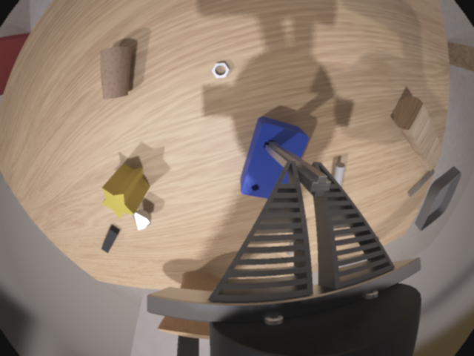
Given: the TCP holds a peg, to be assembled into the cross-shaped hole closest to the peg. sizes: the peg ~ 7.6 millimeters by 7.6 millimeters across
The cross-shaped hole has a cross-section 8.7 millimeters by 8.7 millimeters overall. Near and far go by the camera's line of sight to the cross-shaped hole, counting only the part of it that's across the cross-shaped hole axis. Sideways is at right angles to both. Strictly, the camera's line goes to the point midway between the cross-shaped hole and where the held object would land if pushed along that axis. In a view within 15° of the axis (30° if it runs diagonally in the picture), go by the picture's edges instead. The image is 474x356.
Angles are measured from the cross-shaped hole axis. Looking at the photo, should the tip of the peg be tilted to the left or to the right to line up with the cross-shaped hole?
To the right.
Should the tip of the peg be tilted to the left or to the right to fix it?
The tip should be tilted to the right.
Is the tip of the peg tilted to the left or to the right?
The tip is tilted to the left.
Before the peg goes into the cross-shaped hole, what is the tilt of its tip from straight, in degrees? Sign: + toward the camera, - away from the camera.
-9°
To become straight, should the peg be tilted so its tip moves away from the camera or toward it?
It should be tilted so its tip moves toward the camera.
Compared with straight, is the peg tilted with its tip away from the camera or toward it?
It's tilted with its tip away from the camera.
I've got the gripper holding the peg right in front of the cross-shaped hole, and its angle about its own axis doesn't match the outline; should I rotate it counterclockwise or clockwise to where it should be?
Rotate it 12° clockwise.
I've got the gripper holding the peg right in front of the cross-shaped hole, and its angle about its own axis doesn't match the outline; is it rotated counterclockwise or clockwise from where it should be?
It's rotated 12° counterclockwise from where it should be.
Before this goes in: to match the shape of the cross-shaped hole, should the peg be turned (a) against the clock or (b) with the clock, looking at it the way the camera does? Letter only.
b
